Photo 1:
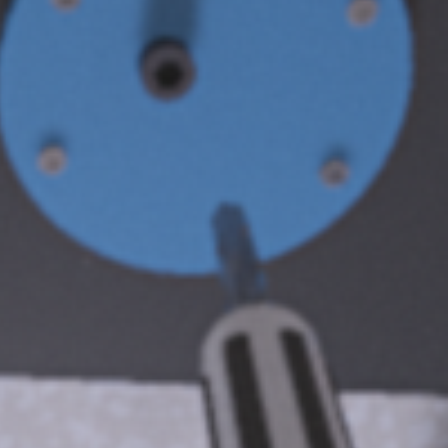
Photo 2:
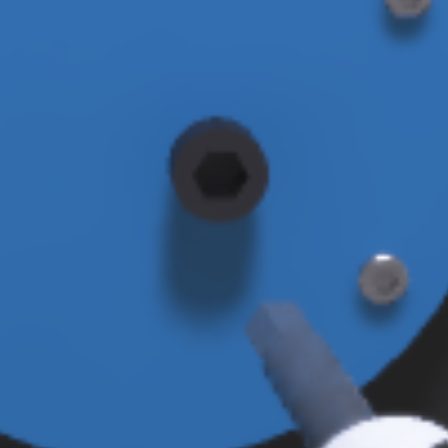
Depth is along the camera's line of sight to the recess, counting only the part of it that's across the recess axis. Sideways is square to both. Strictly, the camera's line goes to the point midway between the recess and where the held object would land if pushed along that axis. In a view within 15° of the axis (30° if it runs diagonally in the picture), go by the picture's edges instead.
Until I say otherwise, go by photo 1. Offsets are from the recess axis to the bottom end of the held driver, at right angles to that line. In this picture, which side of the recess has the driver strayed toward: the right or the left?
It has strayed toward the right.

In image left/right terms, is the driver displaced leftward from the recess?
No

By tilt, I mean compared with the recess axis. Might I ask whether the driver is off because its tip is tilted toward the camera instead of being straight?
No

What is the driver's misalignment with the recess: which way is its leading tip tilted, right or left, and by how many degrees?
Right, 2.9 degrees

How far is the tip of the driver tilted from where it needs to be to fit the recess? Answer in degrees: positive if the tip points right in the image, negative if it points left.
+2.9°

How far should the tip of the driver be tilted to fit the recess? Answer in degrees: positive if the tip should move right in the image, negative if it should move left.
-2.9°
